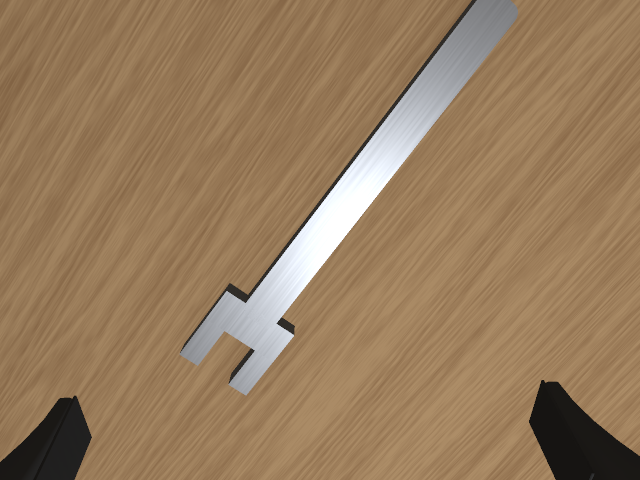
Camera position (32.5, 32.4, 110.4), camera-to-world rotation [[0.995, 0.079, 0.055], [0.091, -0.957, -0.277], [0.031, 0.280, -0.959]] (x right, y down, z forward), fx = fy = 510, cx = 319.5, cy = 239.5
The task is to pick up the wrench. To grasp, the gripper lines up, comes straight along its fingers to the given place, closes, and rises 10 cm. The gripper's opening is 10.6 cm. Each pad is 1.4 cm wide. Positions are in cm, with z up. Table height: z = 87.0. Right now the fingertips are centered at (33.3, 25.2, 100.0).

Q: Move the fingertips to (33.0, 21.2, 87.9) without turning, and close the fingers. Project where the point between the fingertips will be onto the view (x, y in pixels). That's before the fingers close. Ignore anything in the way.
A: (294, 332)

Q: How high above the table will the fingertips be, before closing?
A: 0.9 cm

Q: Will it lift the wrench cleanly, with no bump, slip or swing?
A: No.

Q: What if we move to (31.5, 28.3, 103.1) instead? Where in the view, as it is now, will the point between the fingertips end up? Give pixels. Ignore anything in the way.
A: (216, 351)

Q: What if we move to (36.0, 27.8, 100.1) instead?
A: (441, 320)

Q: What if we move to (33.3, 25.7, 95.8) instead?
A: (311, 314)

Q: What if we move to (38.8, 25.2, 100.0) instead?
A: (539, 422)

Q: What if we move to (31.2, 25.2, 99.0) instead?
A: (229, 380)

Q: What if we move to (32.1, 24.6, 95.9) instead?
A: (269, 345)

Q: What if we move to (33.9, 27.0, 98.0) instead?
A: (340, 309)

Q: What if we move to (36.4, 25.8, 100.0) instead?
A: (442, 397)
